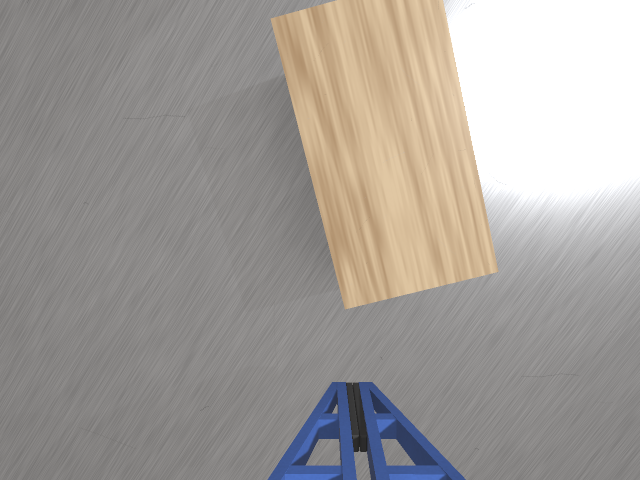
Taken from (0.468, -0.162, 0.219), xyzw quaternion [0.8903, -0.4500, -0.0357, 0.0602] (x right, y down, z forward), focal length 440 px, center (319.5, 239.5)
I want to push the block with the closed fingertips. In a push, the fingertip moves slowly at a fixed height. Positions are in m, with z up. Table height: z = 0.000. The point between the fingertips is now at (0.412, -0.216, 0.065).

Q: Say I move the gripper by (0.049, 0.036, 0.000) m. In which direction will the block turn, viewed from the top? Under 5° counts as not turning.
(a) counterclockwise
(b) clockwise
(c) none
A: b

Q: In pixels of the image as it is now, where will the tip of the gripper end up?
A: (353, 223)
